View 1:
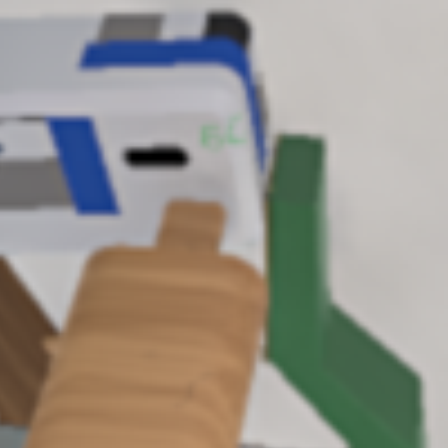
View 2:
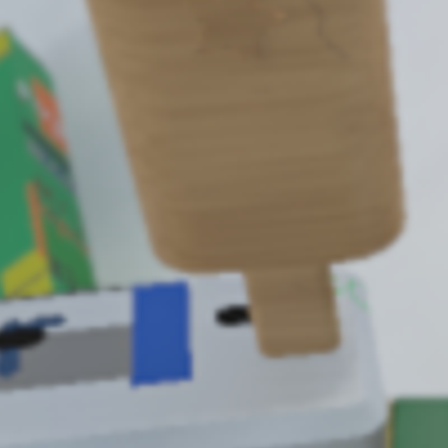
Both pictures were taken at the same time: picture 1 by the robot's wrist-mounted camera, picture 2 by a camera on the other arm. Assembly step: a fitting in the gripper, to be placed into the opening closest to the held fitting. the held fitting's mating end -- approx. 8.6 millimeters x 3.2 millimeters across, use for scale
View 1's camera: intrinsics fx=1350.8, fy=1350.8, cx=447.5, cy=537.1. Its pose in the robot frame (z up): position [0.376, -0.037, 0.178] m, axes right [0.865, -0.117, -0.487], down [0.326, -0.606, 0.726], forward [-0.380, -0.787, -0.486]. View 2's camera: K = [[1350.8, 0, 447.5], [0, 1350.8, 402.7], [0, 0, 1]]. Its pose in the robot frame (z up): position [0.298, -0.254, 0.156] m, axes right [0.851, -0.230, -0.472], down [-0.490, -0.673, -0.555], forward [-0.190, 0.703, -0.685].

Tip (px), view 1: [196, 209]
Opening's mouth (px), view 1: [156, 157]
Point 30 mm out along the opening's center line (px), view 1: [120, 316]
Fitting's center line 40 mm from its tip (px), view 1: [138, 431]
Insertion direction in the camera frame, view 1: [0.01, -0.80, 0.60]
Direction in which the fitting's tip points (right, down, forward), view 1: [0.06, -0.80, 0.60]
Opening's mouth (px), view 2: [256, 313]
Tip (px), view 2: [300, 345]
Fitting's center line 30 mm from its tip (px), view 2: [254, 87]
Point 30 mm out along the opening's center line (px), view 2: [222, 59]
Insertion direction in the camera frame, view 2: [0.00, 0.72, 0.70]
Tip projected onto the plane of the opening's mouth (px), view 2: [301, 356]
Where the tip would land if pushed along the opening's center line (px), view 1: [198, 202]
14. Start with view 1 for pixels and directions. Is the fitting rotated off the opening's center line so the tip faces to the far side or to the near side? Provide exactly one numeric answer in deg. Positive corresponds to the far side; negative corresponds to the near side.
-1
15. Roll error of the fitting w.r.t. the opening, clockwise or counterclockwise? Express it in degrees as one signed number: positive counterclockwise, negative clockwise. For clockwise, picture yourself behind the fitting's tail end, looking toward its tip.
-5
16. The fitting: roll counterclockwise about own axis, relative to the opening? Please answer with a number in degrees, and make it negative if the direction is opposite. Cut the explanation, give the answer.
-5
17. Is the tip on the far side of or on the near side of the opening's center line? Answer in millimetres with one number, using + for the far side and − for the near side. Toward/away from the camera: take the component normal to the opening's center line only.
5.6
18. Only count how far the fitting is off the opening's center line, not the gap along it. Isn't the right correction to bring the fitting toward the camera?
Yes
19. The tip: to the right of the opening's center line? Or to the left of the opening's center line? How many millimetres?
Right, 6.5 mm
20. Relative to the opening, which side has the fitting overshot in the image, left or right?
Right
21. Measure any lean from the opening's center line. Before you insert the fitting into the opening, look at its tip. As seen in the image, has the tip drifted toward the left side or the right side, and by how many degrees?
The right side, 3 degrees
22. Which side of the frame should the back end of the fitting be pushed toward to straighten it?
Right
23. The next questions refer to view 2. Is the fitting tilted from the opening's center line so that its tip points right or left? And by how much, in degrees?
Right, 3 deg
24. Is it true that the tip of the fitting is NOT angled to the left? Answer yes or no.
yes
